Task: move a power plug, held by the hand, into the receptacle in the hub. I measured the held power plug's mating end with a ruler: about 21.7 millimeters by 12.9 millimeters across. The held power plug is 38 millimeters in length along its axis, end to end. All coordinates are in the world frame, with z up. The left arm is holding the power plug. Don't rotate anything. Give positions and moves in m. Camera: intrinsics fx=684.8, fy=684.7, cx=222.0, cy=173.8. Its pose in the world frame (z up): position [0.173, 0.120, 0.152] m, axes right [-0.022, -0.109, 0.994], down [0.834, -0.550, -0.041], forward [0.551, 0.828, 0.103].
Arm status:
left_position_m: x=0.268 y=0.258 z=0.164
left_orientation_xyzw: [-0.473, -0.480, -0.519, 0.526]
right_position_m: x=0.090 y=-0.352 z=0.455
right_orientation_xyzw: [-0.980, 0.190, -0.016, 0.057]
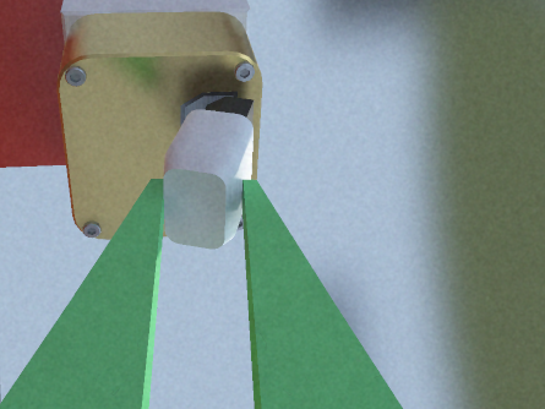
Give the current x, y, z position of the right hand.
x=0.090 y=-0.352 z=0.455

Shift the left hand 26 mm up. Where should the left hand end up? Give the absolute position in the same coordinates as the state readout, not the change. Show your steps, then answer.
Now at x=0.268 y=0.258 z=0.164
Move by x=0.000 y=0.000 z=0.026
x: 0.268 + 0.000 = 0.268
y: 0.258 + 0.000 = 0.258
z: 0.164 + 0.026 = 0.190
=> x=0.268 y=0.258 z=0.190

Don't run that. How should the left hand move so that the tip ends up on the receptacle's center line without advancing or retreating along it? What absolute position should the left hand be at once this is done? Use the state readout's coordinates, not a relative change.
x=0.270 y=0.258 z=0.159
